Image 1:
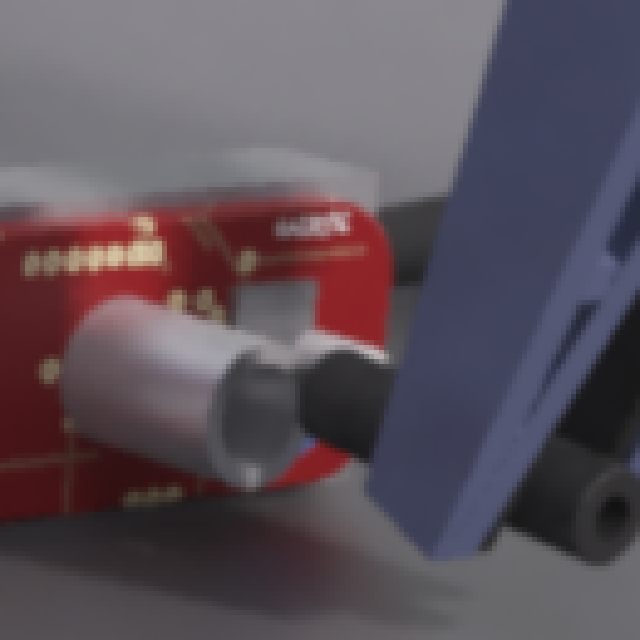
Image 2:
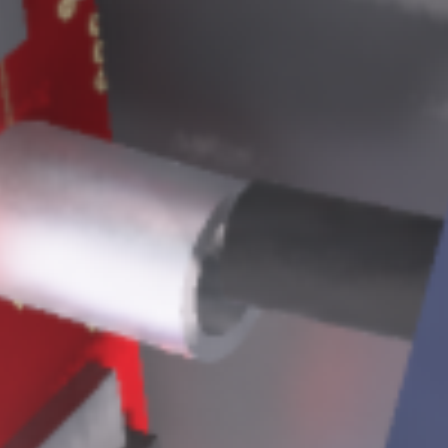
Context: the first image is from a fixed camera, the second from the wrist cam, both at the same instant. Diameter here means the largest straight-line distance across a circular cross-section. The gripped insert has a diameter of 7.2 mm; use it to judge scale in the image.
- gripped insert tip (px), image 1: (333, 394)
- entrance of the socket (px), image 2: (230, 273)
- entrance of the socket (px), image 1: (260, 415)

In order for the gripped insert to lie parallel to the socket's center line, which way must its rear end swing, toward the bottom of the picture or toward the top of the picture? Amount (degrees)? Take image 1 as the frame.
up, 5.1 deg

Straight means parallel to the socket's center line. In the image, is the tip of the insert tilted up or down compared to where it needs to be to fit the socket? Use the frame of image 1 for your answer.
up
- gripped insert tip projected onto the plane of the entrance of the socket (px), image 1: (307, 386)

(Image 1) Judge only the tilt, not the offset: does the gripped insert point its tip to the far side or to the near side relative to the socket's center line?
near side

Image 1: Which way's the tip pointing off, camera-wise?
Toward the camera.
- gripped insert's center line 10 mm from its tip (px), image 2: (410, 277)
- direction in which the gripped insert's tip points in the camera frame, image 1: [-0.61, -0.30, 0.73]
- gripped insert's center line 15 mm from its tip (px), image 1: (483, 461)
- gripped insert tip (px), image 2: (248, 241)
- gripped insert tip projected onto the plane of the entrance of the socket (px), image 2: (208, 229)
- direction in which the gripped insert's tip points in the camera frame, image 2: [-0.94, -0.20, 0.29]

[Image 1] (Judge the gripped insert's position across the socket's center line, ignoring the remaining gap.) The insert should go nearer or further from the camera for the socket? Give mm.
Nearer, 3.7 mm.

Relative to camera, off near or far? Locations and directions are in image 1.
Far

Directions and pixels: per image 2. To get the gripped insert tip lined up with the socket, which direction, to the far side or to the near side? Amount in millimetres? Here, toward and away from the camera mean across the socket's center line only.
far side, 4.3 mm

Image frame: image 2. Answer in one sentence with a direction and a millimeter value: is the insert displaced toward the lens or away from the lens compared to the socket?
It is displaced 4.3 mm toward the lens.

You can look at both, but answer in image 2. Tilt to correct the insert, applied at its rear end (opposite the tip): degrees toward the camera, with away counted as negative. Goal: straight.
3.7°

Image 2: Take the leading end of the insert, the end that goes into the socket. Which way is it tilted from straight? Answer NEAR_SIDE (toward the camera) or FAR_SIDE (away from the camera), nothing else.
NEAR_SIDE
